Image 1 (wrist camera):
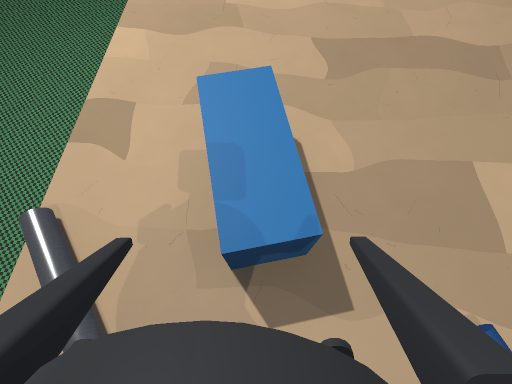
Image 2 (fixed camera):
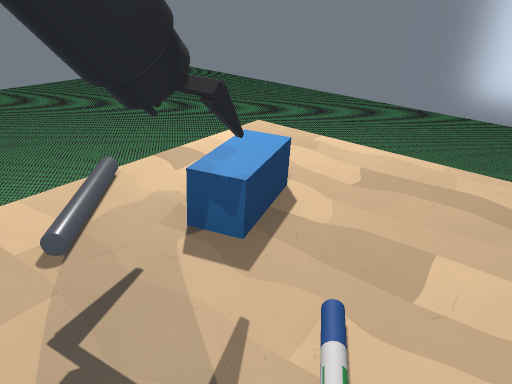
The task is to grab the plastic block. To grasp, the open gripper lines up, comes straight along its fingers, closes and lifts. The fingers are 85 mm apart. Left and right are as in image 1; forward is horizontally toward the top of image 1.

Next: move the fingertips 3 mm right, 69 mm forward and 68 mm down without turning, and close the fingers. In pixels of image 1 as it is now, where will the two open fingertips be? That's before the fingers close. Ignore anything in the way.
(194, 171) and (311, 170)

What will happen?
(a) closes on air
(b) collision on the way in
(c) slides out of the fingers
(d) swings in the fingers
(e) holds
e

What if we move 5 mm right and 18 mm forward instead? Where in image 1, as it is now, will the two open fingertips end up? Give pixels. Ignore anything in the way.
(153, 200) and (356, 198)

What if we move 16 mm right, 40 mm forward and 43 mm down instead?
(202, 194) and (343, 193)

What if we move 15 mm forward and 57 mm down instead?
(177, 240) and (316, 239)
